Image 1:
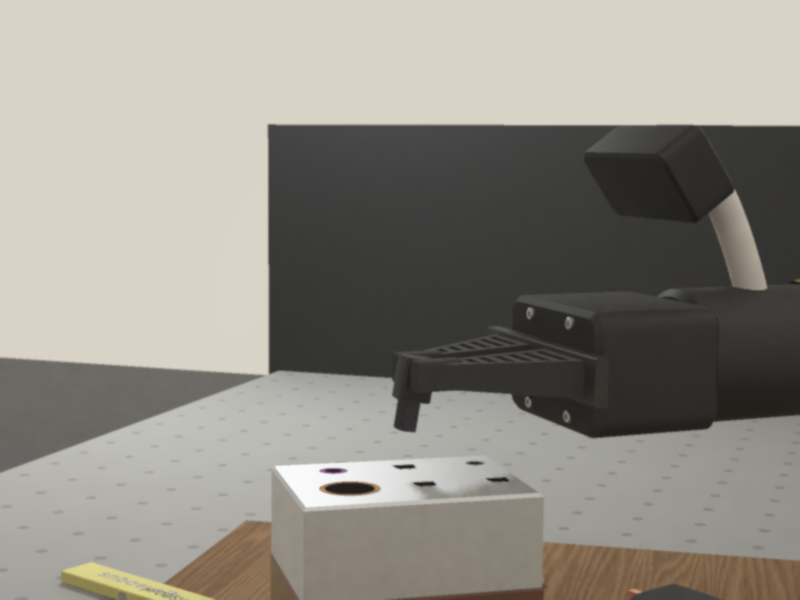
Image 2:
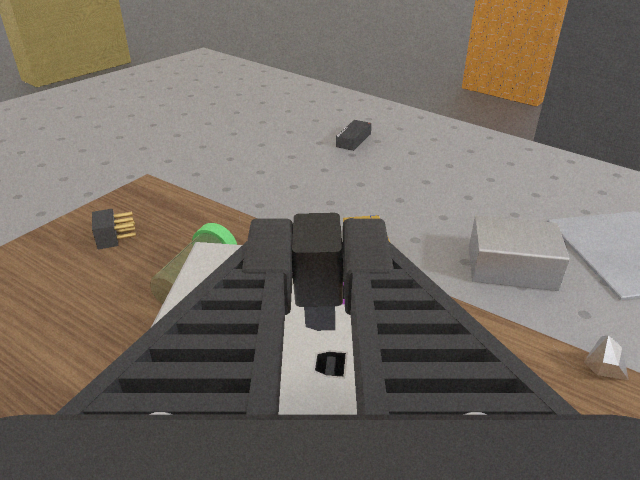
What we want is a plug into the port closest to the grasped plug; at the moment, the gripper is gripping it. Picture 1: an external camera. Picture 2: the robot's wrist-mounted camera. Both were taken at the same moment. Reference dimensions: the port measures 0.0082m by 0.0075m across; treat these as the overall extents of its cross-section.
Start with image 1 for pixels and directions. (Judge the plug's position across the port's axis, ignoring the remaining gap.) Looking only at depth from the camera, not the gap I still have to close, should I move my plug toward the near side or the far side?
Toward the far side.
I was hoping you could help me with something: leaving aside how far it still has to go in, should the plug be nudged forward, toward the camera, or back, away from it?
back
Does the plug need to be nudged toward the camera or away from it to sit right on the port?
Away from it
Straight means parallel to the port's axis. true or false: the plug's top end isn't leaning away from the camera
false
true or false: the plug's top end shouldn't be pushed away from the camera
true
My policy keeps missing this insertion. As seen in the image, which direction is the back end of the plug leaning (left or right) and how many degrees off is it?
Right, 9 degrees
